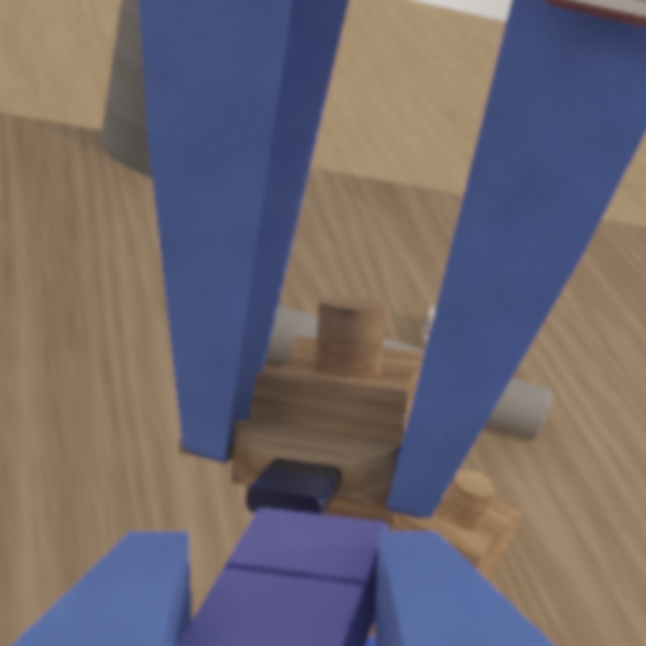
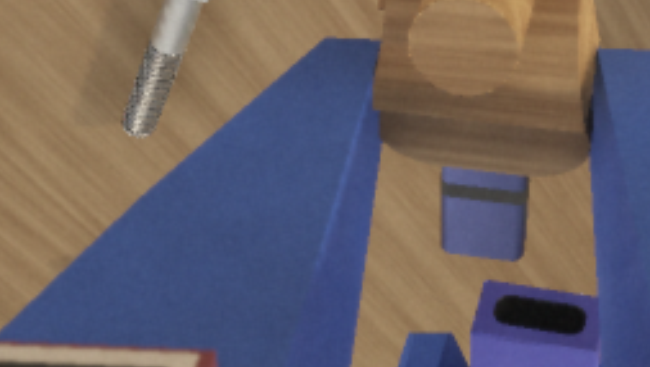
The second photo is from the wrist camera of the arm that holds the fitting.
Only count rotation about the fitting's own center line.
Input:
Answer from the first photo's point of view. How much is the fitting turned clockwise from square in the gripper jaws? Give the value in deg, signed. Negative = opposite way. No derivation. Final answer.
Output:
-8

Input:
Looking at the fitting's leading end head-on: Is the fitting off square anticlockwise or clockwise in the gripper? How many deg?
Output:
Anticlockwise, 8 deg
